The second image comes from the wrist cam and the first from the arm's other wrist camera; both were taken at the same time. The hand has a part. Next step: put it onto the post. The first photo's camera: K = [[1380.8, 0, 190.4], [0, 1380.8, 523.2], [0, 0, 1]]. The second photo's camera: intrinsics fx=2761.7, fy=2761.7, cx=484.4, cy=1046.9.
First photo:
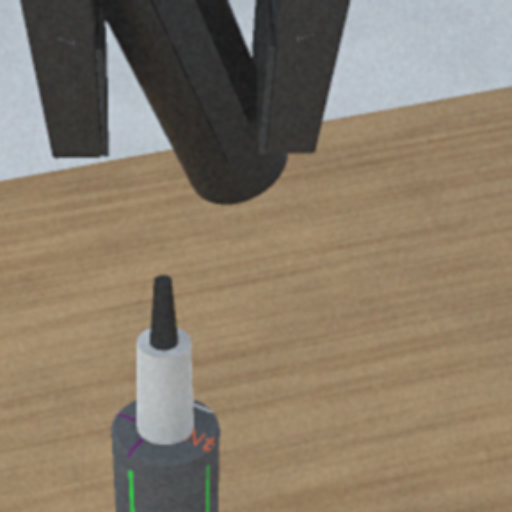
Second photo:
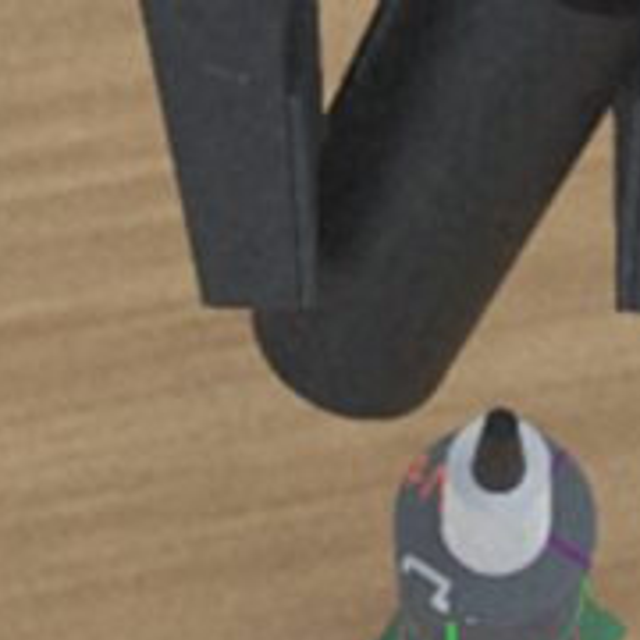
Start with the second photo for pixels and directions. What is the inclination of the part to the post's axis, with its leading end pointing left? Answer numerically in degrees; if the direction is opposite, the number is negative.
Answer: +21

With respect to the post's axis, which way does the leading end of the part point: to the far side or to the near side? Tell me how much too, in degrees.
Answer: 17° to the near side

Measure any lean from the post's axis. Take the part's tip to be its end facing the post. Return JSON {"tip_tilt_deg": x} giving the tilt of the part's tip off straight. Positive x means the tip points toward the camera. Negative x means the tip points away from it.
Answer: {"tip_tilt_deg": 17}

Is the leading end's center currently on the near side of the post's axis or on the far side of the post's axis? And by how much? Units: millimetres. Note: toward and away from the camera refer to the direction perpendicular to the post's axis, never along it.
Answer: 1 mm to the far side

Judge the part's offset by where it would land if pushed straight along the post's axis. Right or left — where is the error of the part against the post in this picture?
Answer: Left
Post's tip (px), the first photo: [162, 280]
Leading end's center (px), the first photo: [238, 164]
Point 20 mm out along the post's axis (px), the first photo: [160, 146]
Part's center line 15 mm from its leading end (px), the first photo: [200, 81]
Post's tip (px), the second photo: [501, 424]
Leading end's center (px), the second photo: [349, 334]
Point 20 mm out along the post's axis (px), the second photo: [506, 330]
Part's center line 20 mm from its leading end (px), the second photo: [458, 133]
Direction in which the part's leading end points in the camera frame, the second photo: [-0.35, 0.34, 0.87]
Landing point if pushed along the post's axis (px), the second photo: [359, 416]
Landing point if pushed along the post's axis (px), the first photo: [235, 280]
